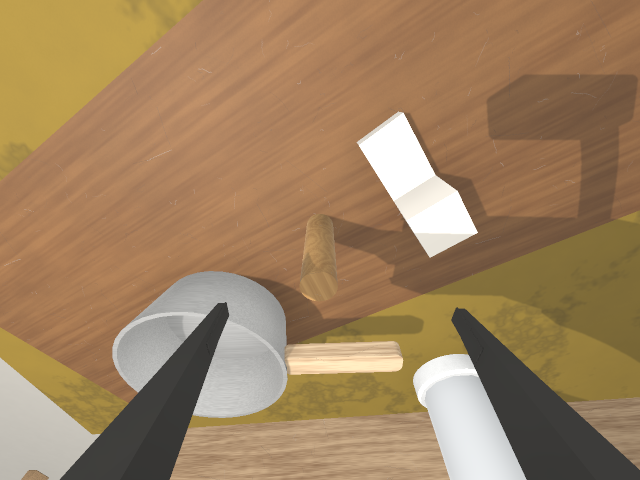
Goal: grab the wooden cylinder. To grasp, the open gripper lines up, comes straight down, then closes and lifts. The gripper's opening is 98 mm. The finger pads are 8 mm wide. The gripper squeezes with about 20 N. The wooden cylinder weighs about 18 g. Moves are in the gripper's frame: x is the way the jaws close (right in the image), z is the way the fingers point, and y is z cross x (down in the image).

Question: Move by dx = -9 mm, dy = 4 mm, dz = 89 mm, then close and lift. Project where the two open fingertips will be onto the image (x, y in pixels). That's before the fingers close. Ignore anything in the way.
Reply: (254, 225) and (386, 228)

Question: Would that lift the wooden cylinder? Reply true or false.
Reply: true

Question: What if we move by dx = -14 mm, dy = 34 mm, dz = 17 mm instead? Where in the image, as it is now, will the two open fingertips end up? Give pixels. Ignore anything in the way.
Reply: (222, 330) and (397, 333)

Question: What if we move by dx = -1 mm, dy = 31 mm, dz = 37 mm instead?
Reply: (253, 301) and (411, 305)

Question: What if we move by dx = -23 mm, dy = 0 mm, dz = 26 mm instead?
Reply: (199, 270) and (386, 275)

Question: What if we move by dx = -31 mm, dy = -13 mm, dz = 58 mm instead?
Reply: (204, 222) and (365, 225)
